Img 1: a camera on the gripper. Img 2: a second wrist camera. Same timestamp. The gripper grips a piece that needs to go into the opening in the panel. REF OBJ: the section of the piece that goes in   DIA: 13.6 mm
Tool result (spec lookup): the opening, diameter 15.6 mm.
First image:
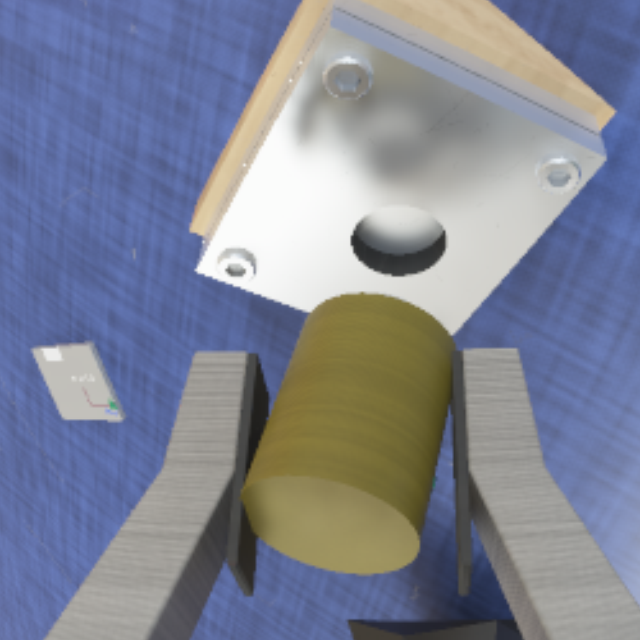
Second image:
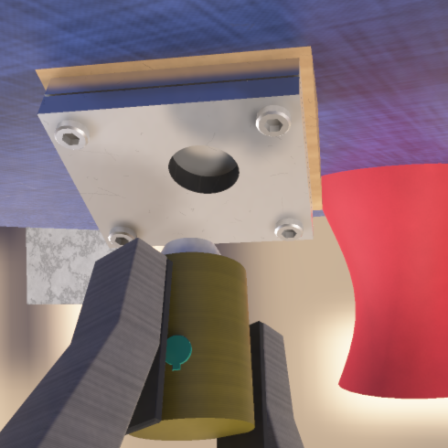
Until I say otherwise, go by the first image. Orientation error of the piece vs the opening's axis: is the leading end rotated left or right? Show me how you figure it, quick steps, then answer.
Leading end at [388, 320]
30 mm back along its center line: [338, 493]
If it were straight, that would be at [386, 500]
The difference has a component of 48.3 px left
At about 8.14 px/mm, that's 48.3 / 8.14 = 5.9 mm
Its back end leans asin(5.9 / 30) = 11° that way, so its leading end points right
=> Right

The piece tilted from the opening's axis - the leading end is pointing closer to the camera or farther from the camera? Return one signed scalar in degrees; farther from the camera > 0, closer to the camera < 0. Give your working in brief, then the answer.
If it were straight, the piece would be seen about 48° from end-on
It's seen about 48° from end-on
Its back end leans 48 - 48 = 0°
=> 0

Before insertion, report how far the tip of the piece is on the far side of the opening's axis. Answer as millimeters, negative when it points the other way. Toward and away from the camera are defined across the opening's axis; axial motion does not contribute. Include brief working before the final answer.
The first image: leading end at [388, 320], opening at [399, 242]
The second image: leading end at [189, 249], opening at [203, 170]
Let g be the gap along the axis, d the offset away from the first image's camera, and s the offset to the right in the first image
s ≈ -1.5 mm
In the first image it looks 11.2 mm out along the axis: 0.68 g + 0.73 d + 0.01 s = 11.2
In the second image it looks 16.1 mm out along the axis: 0.74 g - 0.46 d - 0.49 s = 16.1
Solving: g = 19.2 mm, d = -2.5 mm
=> -2.5
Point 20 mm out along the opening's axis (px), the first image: [398, 336]
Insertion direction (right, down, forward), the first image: [-0.02, -0.69, 0.72]
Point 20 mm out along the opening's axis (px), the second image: [194, 244]
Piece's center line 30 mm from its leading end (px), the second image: [191, 400]
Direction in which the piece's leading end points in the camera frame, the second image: [-0.05, -0.88, 0.47]
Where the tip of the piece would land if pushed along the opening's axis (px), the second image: [199, 178]
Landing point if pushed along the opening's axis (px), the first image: [389, 230]
